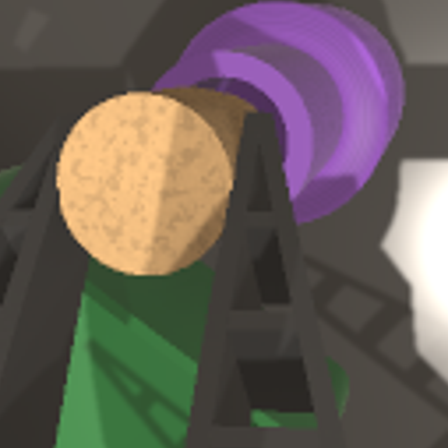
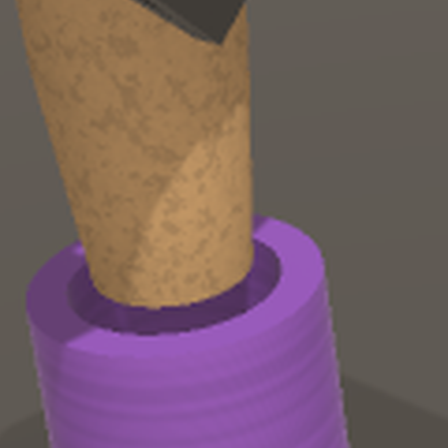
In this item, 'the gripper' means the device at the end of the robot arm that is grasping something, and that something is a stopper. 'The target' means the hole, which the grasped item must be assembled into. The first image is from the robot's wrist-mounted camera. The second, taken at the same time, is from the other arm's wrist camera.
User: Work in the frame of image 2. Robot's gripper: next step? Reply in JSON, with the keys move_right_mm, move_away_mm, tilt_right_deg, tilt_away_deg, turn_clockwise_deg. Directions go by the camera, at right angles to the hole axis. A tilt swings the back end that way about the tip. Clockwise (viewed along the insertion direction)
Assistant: {"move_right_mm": -0.1, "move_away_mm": -0.1, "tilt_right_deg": 0, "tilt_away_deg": 0, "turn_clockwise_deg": 0}
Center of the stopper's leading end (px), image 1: (221, 142)
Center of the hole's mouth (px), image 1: (223, 142)
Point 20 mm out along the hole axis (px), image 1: (189, 160)
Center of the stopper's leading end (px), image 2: (172, 266)
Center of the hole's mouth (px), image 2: (173, 280)
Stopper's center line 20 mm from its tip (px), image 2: (137, 45)
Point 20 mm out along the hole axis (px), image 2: (138, 59)
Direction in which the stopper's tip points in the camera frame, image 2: [0.16, 0.93, 0.32]
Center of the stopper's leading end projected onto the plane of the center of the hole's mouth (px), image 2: (174, 279)
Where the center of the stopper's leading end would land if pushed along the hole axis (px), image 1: (223, 141)

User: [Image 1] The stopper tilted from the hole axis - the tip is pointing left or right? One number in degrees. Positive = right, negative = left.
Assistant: 0

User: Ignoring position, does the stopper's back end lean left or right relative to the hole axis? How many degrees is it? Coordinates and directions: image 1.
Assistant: 0°
